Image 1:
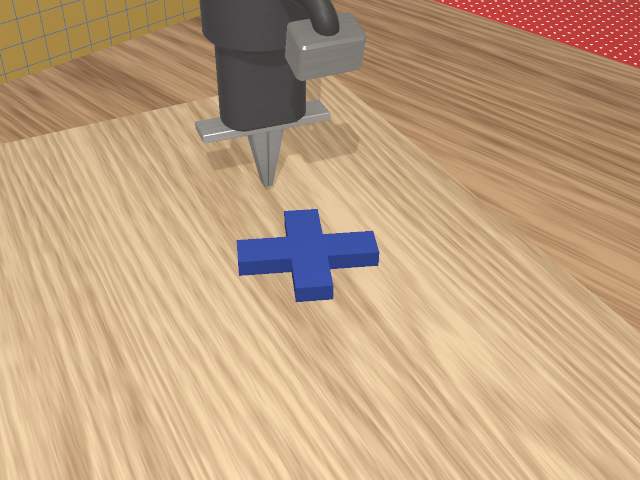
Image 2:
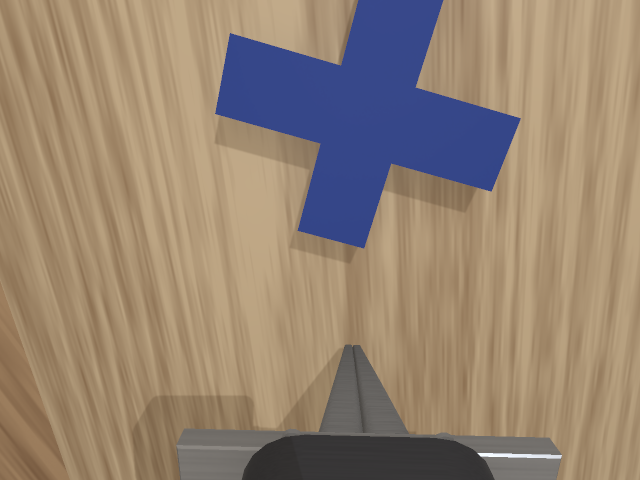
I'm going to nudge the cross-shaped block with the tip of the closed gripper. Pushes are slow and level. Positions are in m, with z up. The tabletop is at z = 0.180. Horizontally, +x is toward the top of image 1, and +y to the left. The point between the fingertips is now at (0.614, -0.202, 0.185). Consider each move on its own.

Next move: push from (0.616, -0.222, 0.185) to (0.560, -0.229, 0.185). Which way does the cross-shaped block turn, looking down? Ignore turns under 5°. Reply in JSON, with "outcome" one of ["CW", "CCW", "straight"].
{"outcome": "straight"}

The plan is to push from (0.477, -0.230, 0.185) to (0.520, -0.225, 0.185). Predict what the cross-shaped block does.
It slides, and turns clockwise by about 10° (seen from above).

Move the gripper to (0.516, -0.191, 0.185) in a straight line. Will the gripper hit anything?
Yes.
